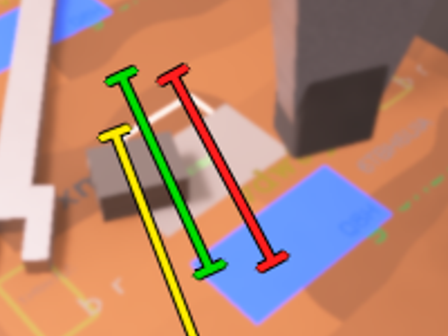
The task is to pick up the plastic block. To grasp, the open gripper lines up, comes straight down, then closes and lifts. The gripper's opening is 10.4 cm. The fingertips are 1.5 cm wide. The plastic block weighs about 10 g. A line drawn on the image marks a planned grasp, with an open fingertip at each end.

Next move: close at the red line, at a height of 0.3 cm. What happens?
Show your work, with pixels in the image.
Open fingertips: (172, 74) and (272, 261)
Way in: clear.
Between the pads: nothing. They close 0.8 cm to the side of it.
Answer: The fingers miss it, and close on air.
